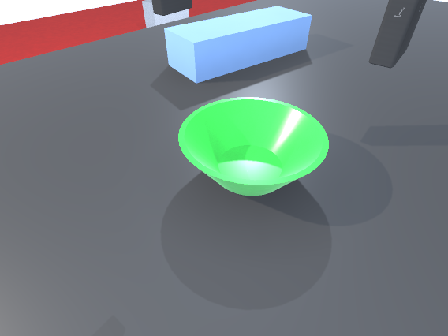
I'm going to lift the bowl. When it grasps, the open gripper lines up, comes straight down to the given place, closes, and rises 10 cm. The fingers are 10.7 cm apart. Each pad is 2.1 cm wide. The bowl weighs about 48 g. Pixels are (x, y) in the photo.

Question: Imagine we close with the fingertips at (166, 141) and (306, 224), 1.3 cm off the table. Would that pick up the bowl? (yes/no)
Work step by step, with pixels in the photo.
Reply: Way in: clear.
The fingers overlap it by 1.7 cm from their tips.
Width at the pads: 8.3 cm
Once gripped, the pads press on it about 20° from head-on.
Weight: about 48 g
Center of mass: (250, 153), 2.9 cm horizontally from the middle of where it's gripped
The pads can hold that.
Answer: yes
